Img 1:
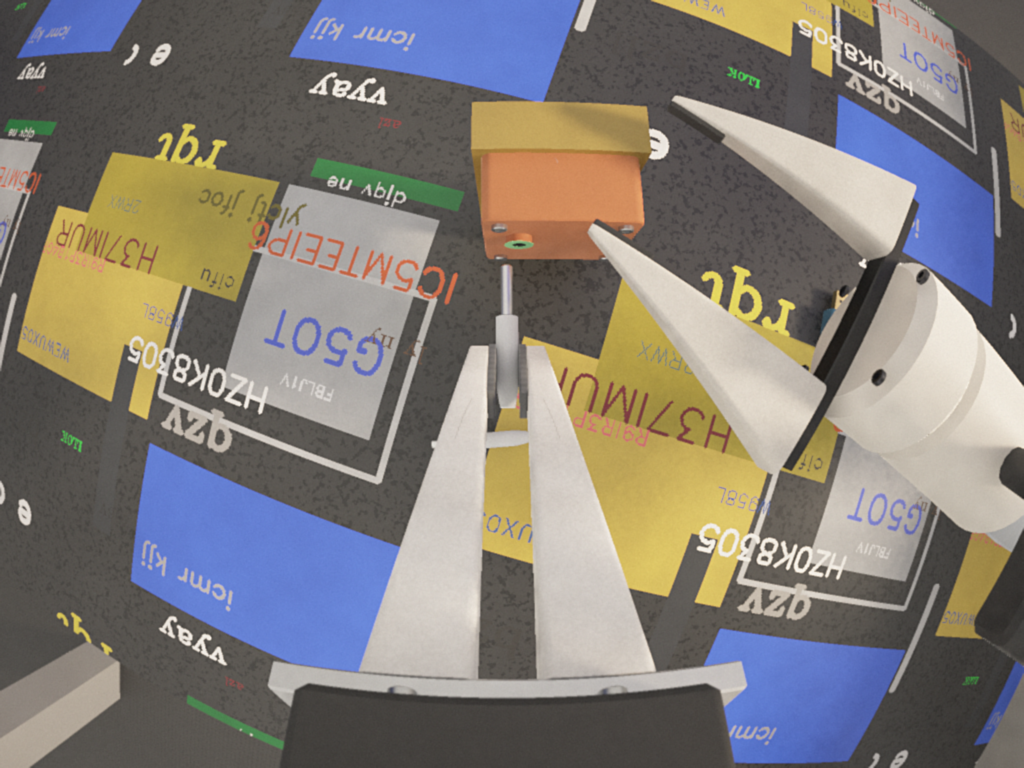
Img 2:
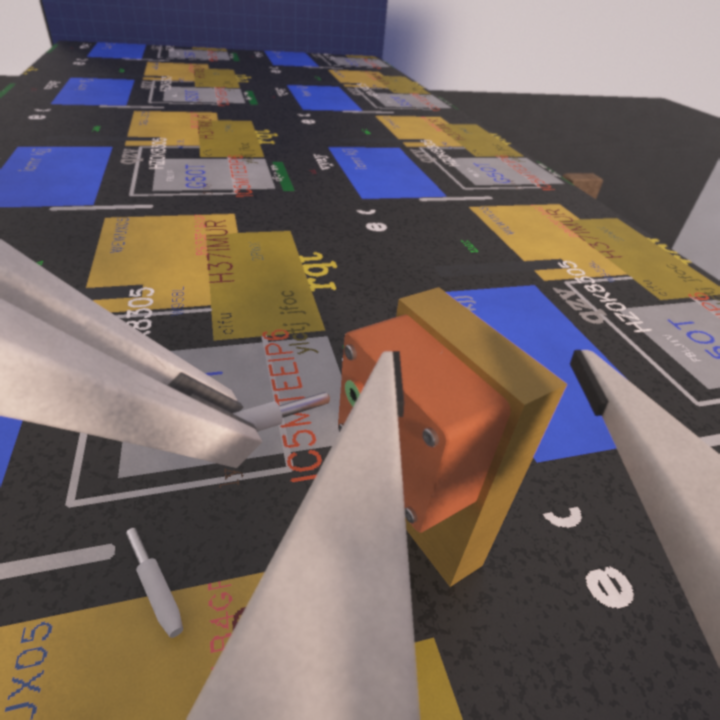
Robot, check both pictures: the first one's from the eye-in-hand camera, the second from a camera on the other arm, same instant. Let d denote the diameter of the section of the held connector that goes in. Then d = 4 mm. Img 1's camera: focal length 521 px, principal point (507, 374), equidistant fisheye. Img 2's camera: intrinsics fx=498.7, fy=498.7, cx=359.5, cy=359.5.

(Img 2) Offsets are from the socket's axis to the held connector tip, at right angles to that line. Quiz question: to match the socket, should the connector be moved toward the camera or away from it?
Toward it
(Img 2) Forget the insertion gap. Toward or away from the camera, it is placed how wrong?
Too far away from the camera
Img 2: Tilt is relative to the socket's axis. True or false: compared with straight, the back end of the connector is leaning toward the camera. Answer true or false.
true
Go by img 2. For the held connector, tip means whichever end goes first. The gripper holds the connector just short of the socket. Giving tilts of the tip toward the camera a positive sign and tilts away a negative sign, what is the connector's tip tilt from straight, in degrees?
-4°
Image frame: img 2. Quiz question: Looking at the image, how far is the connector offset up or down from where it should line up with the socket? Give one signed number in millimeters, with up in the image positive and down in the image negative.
+2.1 mm
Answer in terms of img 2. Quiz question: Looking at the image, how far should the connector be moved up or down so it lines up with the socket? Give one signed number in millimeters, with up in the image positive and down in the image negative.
-2.1 mm
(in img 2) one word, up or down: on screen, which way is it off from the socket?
up
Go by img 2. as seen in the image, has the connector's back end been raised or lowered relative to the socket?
it's been raised.
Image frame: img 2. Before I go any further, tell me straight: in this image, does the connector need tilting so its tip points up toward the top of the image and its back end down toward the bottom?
Yes
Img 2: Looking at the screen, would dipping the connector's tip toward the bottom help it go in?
No
